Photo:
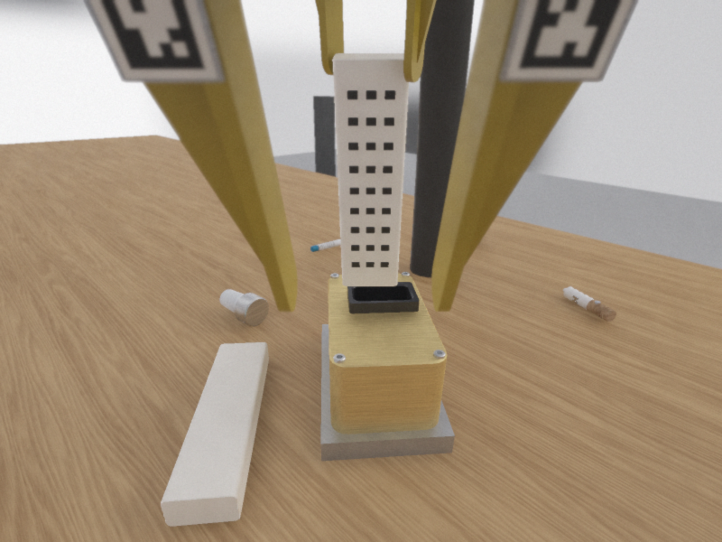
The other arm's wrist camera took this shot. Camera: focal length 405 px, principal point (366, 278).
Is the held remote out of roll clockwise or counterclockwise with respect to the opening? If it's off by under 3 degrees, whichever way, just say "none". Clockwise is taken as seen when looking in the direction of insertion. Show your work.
Across its lower end, its midline runs from (342, 277) to (396, 277)
Matched to the opening, that would run from (342, 279) to (396, 276)
So it's rolled about 5° clockwise
Final answer: clockwise
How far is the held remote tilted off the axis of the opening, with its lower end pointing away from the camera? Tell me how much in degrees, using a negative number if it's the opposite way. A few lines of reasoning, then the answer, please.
If it were straight, the held remote would be seen about 65° from end-on
It's seen about 54° from end-on
Its tail end leans 65 - 54 = 11° toward the camera, so its lower end points away from the camera
Final answer: 11
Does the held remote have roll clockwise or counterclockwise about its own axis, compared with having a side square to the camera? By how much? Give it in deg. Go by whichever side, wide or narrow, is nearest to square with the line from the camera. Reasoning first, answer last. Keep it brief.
Across its lower end, its midline runs from (342, 277) to (396, 277)
Square to the camera, that would run from (342, 277) to (396, 278)
So it's rolled about 1° counterclockwise
Final answer: 1 degree counterclockwise
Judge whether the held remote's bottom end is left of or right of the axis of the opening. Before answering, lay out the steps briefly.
Lower end at (369, 277), opening at (382, 292)
Gap along the axis ≈ 12.8 mm
Pushed straight in, it lands at (369, 295)
Its miss has a component of 12.6 px left
Scale that way ≈ 1.49 px/mm
Offset = 12.6 / 1.49 = 8.5 mm
Final answer: left
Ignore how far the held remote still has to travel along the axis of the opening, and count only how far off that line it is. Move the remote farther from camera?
Yes
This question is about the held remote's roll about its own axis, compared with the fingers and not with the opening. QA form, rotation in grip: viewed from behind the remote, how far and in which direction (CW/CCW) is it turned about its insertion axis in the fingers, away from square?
25° CCW
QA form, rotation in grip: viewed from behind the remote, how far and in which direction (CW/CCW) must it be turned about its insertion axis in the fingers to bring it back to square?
25° CW
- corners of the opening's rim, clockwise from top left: (352, 285), (407, 284), (413, 299), (354, 300)
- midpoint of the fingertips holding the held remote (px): (371, 77)
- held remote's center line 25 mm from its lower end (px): (370, 245)
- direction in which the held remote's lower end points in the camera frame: [0.00, 0.80, 0.59]
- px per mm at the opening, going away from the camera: 0.7
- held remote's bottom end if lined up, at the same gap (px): (382, 274)
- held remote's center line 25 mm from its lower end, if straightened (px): (370, 241)
